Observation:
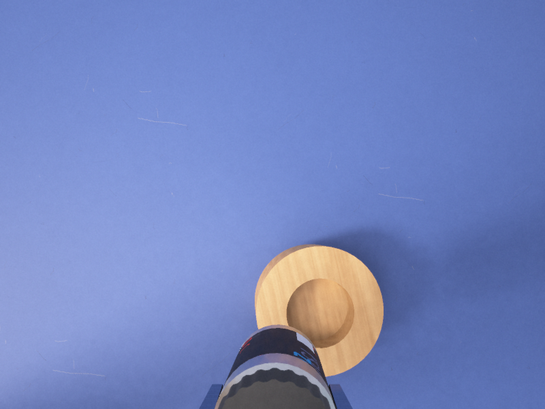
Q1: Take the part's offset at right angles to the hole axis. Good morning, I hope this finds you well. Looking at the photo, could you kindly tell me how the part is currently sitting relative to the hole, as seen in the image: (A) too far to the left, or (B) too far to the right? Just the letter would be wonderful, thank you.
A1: A
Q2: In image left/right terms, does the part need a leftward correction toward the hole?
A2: No
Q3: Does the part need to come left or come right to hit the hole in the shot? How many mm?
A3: Right, 38.5 mm
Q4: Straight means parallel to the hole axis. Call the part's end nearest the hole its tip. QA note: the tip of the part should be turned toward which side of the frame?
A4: Left
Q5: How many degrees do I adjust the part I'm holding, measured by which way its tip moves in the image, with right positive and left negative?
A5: -5°
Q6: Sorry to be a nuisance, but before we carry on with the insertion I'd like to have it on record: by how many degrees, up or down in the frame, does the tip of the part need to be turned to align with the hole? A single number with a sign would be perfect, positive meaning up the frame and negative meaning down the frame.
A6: +2°
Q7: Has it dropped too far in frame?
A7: Yes
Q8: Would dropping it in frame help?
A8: No
